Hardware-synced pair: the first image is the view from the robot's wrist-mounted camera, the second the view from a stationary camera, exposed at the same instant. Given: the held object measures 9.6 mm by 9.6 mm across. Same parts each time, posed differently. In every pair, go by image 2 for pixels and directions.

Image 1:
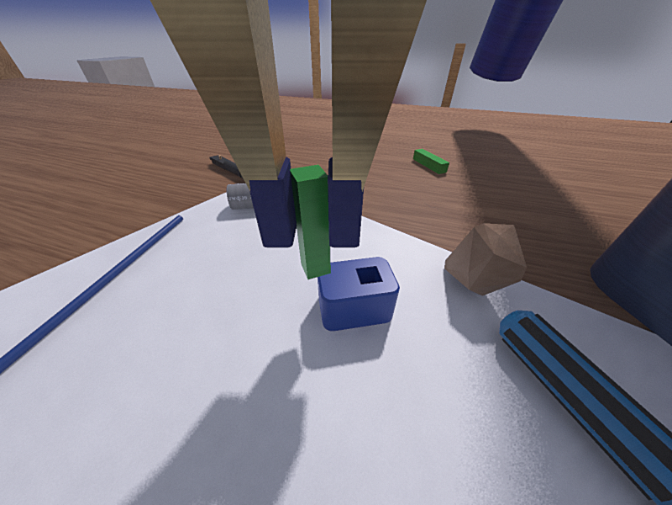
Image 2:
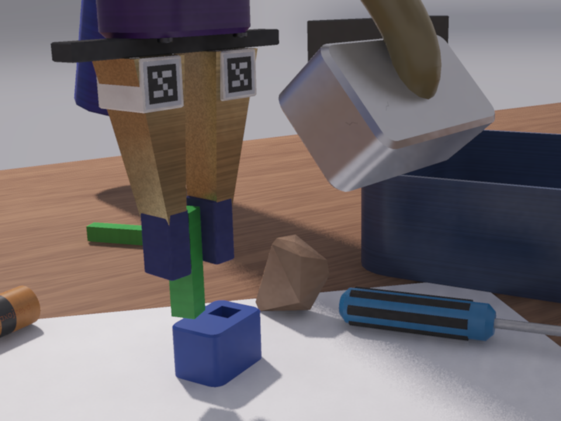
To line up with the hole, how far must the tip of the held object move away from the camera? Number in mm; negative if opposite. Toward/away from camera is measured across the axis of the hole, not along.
18

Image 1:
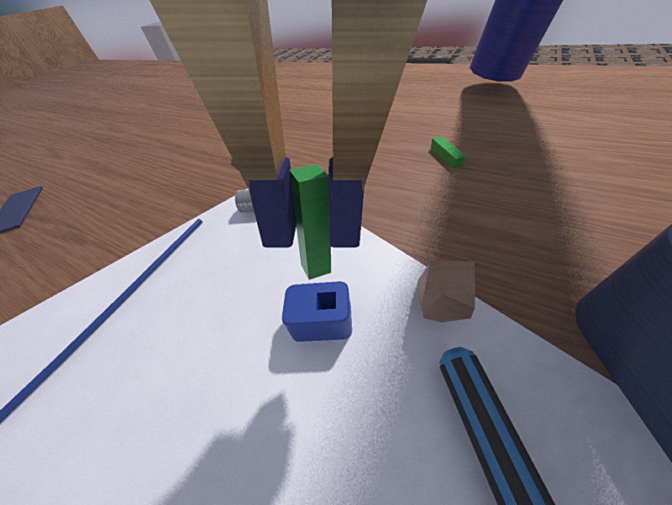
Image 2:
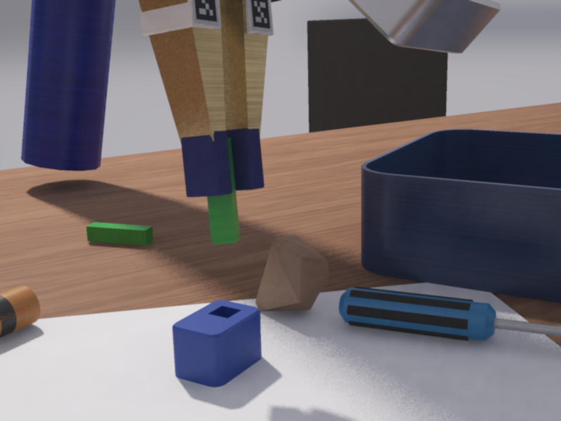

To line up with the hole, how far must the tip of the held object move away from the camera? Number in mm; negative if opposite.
1

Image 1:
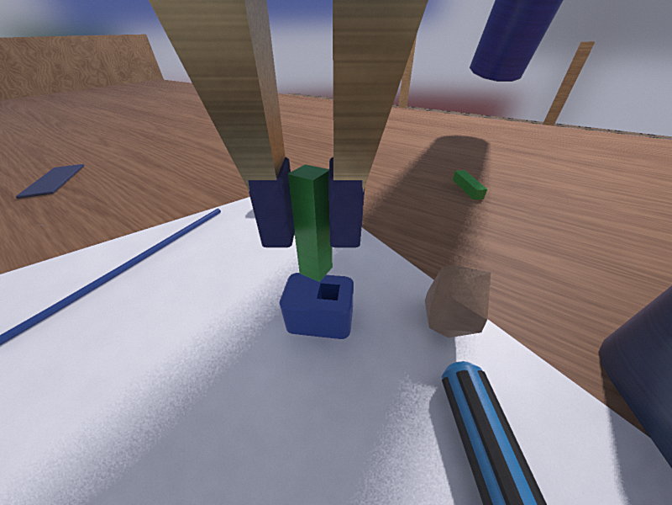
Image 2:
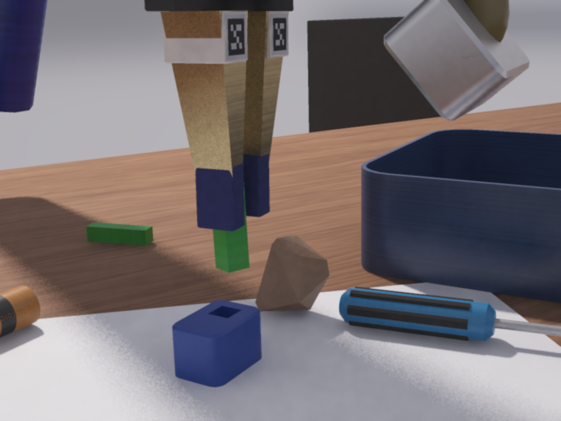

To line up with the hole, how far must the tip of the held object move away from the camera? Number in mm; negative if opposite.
7
